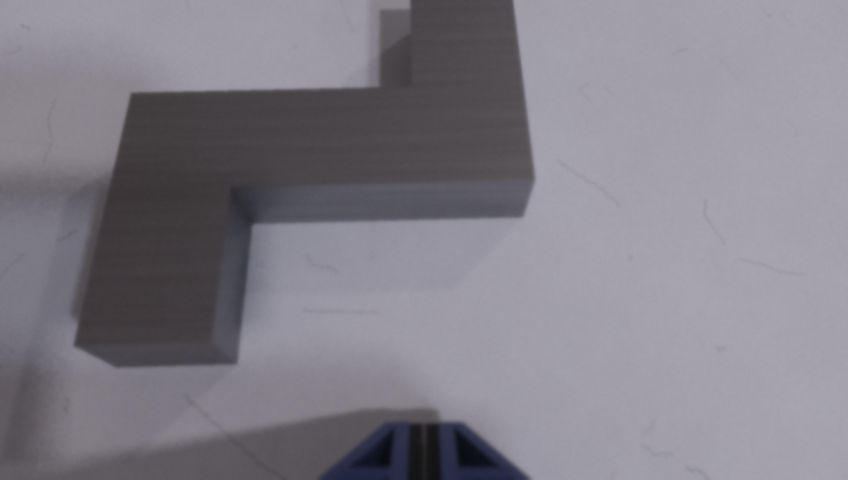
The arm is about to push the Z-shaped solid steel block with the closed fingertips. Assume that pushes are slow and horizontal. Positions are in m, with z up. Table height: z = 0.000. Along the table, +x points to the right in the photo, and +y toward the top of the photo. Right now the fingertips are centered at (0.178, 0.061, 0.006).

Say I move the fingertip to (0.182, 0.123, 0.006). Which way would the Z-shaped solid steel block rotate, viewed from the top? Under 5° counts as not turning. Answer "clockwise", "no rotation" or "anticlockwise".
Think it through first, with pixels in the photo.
The push goes from (424, 441) to (443, 138).
In the photo, it goes mostly up.
The center of mass is at (331, 156). Projected to the push's height, it's at (332, 161).
The push's line passes right of the center of mass.
Pushing up, right of the center of mass, turns it counterclockwise.
Answer: anticlockwise

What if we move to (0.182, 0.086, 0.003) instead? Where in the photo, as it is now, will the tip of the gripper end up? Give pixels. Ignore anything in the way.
(444, 304)

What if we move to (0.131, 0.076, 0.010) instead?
(158, 344)

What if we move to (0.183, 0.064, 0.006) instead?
(451, 421)
